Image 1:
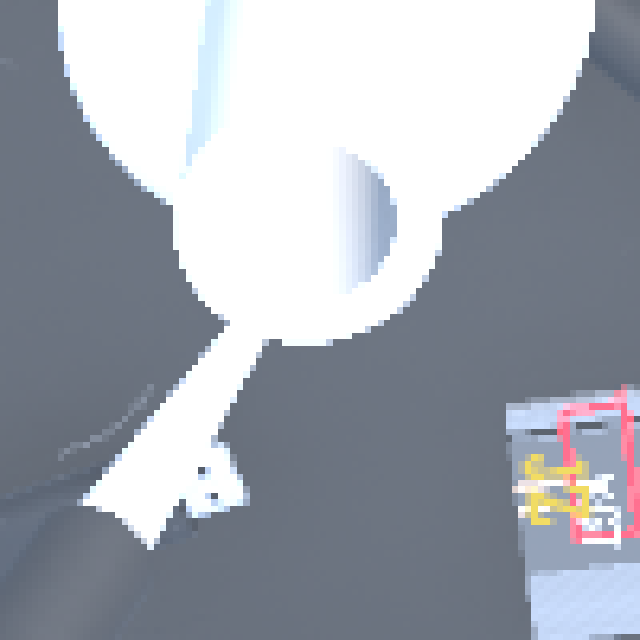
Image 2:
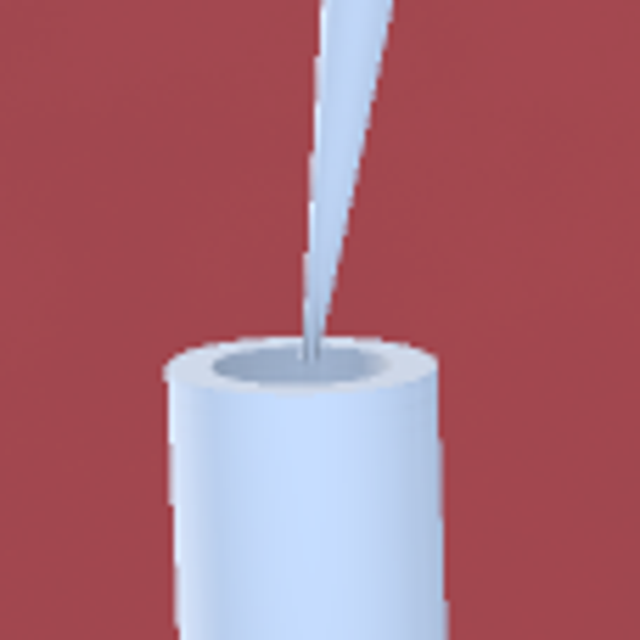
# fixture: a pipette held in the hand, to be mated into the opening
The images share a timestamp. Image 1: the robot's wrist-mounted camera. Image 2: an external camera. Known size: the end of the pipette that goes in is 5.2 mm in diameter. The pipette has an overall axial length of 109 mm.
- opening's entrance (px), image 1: [307, 224]
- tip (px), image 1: [315, 233]
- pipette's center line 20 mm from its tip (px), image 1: [197, 406]
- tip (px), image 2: [309, 358]
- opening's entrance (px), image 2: [302, 365]
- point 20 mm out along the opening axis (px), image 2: [290, 64]
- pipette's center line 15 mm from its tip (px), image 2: [335, 164]
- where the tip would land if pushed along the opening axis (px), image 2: [309, 363]
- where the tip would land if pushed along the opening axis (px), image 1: [315, 230]
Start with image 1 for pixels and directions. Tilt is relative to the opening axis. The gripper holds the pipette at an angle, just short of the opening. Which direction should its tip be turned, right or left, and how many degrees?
Left, 19 degrees
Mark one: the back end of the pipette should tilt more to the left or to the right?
right
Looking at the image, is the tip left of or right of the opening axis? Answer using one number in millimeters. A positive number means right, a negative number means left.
0.6
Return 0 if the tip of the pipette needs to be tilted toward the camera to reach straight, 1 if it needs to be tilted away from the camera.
1
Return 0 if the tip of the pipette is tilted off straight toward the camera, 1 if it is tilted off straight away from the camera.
0
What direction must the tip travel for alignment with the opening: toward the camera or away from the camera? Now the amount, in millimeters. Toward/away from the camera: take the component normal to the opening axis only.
toward, 0.4 mm
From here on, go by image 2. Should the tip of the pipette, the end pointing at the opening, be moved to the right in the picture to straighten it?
Yes
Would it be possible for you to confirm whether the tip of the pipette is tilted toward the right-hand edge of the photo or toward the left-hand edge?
It is tilted toward the left-hand edge.
